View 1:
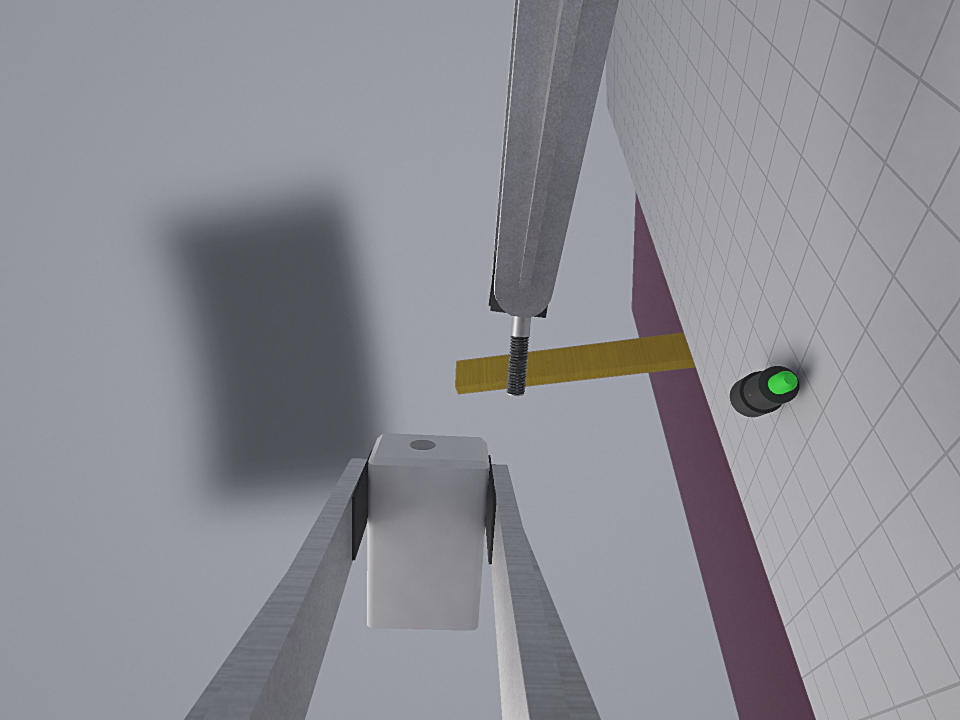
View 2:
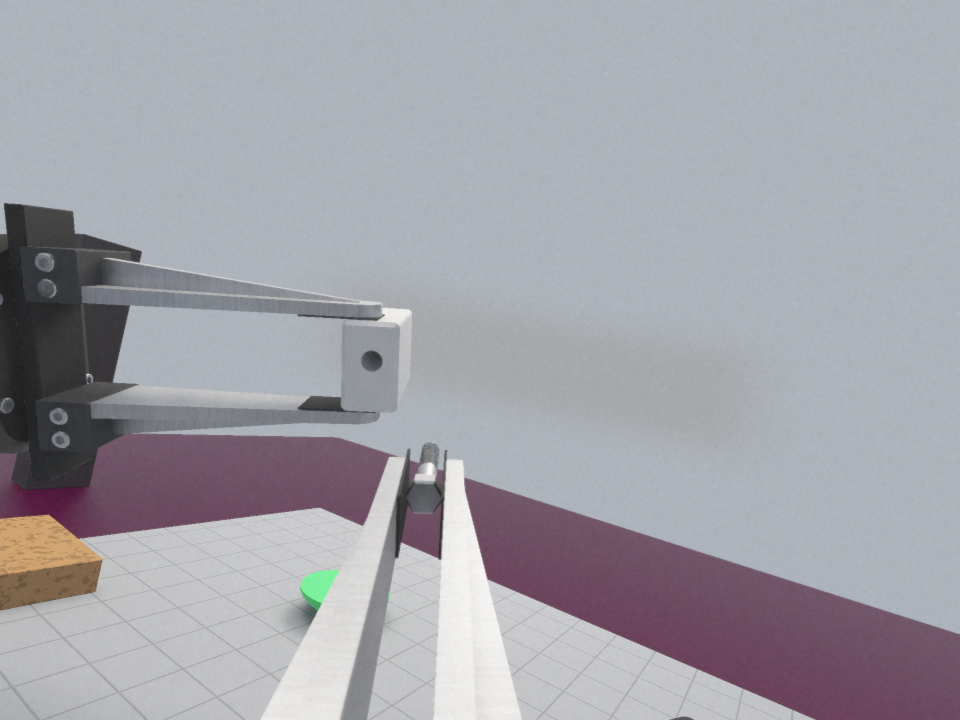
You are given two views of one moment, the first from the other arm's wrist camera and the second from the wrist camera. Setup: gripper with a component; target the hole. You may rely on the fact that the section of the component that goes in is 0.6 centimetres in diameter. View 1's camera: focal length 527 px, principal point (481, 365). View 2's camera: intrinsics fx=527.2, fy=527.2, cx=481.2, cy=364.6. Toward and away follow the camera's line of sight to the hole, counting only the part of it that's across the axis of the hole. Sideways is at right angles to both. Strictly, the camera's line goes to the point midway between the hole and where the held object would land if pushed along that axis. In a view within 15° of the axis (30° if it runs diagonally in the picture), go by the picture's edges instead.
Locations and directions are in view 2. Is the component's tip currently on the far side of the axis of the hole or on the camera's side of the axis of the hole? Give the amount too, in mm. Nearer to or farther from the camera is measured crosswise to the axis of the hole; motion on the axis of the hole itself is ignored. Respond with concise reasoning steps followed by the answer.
View 2: leading end at (430, 450), hole at (371, 361)
View 1: leading end at (515, 393), hole at (422, 444)
Let g be the gap along the axis, d the offset away from view 2's camera, and s the offset to the right in view 2
s ≈ 29.1 mm
In view 2 it looks 10.2 mm out along the axis: 0.24 g + 0.92 d - 0.32 s = 10.2
In view 1 it looks 16.5 mm out along the axis: 0.92 g - 0.15 d + 0.36 s = 16.5
Solving: g = 9.6 mm, d = 18.7 mm
=> Far side, 18.7 mm
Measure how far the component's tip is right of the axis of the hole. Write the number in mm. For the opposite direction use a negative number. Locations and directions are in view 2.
29.1
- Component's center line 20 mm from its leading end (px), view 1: (520, 330)
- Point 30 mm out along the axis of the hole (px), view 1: (426, 338)
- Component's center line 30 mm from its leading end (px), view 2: (425, 487)
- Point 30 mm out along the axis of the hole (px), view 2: (354, 380)
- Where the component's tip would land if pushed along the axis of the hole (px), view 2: (431, 440)
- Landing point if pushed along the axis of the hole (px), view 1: (513, 421)
